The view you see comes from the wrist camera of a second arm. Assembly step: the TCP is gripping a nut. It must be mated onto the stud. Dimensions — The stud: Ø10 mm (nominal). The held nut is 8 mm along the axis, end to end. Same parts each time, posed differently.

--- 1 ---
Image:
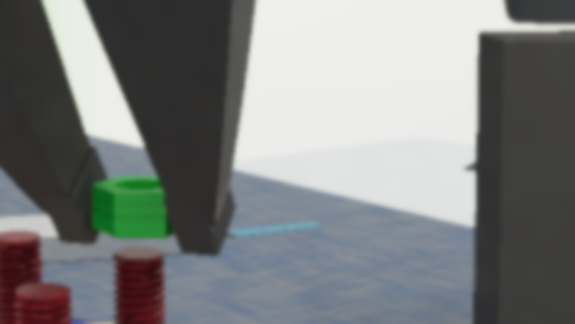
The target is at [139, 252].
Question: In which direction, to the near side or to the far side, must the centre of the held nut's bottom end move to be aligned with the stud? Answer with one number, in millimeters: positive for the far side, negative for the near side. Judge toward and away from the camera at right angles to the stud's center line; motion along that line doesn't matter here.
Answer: -1.4
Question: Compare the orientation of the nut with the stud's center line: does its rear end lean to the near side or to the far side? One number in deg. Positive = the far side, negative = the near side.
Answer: 0
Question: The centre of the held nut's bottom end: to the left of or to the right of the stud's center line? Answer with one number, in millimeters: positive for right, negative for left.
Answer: +0.6
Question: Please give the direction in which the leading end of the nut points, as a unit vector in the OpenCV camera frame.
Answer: [0.01, 0.99, 0.10]
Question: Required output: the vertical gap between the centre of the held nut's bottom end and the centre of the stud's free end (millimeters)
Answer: 4.1 mm

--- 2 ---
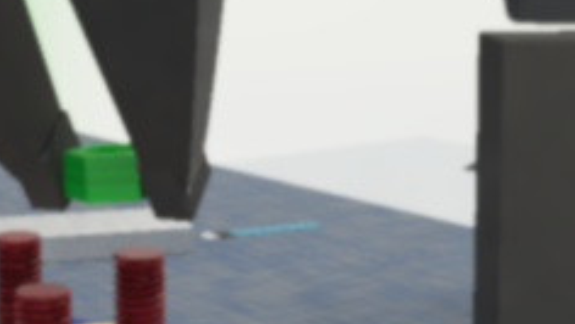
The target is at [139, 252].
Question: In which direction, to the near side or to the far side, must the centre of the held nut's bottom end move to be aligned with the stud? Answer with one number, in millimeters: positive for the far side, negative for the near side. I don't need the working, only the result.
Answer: +5.8
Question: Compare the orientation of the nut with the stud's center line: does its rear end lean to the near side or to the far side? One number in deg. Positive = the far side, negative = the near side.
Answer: +2
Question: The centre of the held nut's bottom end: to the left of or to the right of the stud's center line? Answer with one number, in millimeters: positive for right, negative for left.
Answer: -4.1
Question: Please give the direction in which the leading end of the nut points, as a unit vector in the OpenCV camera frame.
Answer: [0.07, 0.99, 0.08]
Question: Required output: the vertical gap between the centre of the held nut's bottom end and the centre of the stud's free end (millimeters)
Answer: 12.1 mm

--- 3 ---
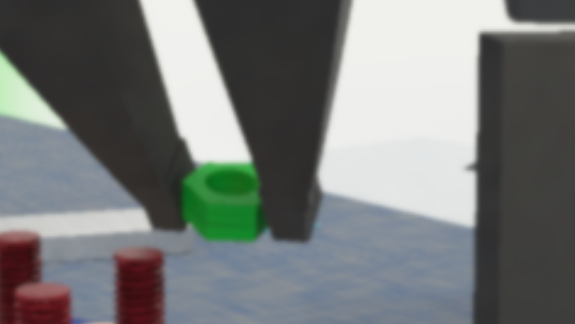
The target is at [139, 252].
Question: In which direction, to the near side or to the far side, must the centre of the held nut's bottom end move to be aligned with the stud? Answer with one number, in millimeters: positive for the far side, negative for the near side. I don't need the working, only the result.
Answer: -13.8
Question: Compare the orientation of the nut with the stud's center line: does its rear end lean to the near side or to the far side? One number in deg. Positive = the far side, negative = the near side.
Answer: -20
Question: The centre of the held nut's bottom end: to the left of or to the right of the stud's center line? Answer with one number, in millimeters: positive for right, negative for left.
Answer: +17.2
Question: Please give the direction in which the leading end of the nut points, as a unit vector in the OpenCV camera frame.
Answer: [-0.01, 0.90, 0.43]
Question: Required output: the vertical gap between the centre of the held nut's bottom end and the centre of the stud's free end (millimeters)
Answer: 3.1 mm

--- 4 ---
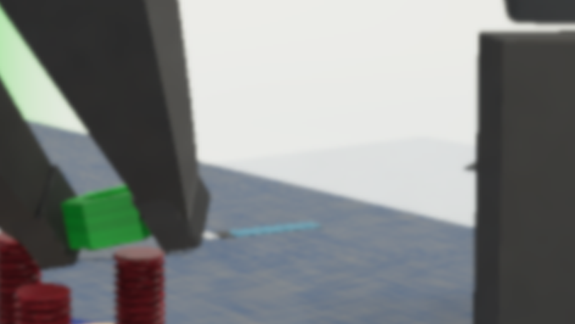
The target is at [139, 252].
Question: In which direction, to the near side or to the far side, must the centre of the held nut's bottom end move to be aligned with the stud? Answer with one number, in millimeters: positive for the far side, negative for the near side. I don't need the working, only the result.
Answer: +8.9
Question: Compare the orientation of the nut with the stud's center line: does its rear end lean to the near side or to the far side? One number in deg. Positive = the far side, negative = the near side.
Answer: +5
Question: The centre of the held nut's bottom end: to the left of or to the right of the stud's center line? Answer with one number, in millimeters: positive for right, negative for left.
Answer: -3.4
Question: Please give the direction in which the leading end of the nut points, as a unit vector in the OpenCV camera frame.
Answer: [0.21, 0.98, 0.02]
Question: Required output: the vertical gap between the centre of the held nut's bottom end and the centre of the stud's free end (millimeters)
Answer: 4.7 mm

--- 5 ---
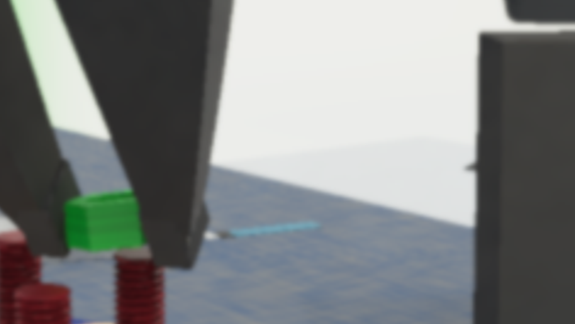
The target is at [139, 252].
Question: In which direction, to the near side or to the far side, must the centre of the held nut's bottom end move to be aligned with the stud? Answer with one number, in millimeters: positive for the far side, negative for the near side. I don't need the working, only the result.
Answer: +2.3
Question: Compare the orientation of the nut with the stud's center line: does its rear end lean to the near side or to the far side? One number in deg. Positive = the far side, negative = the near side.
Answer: +4
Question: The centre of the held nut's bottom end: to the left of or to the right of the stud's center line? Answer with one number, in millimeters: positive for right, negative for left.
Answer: -3.9
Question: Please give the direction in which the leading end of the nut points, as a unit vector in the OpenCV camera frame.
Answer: [0.12, 0.99, 0.03]
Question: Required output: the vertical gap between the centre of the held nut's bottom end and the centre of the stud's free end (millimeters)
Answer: 2.5 mm

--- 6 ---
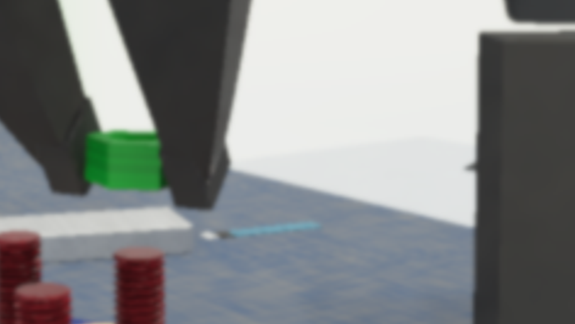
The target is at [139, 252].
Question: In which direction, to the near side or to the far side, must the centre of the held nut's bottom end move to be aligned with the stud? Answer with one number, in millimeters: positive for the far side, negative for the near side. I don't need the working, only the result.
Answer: +2.2
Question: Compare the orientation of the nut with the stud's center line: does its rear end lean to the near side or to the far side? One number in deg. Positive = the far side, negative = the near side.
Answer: 0
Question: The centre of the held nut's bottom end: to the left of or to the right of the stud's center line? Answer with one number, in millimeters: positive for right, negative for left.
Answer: -0.6
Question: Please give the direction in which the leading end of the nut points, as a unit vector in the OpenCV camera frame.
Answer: [-0.03, 0.99, 0.11]
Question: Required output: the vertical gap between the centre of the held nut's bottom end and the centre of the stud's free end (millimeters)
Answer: 13.8 mm

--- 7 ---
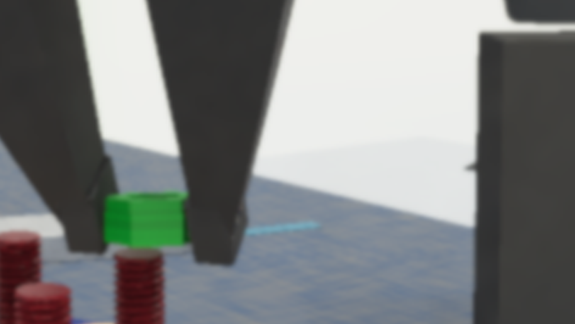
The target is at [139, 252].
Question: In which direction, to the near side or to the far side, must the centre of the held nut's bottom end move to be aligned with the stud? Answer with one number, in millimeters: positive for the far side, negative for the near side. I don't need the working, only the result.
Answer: +0.9
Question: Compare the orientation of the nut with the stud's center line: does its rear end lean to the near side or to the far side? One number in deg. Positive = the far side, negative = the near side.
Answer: +6
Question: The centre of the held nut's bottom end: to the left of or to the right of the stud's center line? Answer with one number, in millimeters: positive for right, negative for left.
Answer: +3.0
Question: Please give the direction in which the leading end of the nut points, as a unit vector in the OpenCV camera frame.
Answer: [0.03, 1.00, 0.00]
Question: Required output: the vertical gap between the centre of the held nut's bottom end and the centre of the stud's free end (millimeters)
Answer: 2.3 mm

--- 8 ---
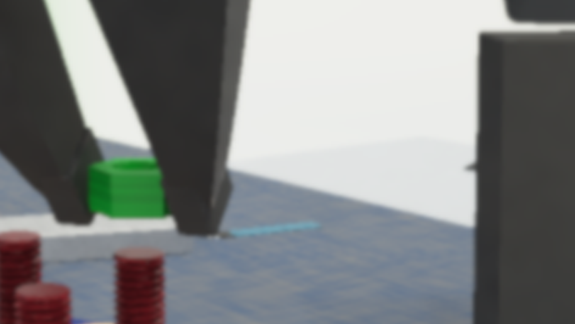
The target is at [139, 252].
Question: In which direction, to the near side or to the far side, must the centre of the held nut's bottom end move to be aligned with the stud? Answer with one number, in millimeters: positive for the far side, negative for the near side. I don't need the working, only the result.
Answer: 0.0
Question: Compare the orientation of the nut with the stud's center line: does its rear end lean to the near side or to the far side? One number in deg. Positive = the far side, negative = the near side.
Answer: 0
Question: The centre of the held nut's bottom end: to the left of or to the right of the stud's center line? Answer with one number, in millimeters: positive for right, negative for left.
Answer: 0.0
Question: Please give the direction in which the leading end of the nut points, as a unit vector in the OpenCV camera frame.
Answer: [0.01, 0.99, 0.10]
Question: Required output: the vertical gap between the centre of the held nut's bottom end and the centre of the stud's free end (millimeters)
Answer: 7.9 mm
